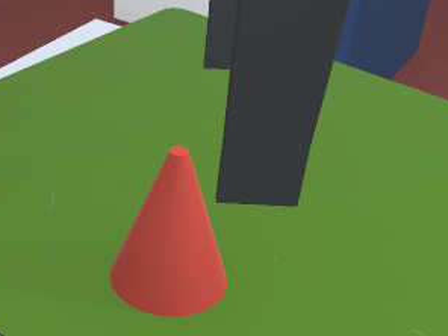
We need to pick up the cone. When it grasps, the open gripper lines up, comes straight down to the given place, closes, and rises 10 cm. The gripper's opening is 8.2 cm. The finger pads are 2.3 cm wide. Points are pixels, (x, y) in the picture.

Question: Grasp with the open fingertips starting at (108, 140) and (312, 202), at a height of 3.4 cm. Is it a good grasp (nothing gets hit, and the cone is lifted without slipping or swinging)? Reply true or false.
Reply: false
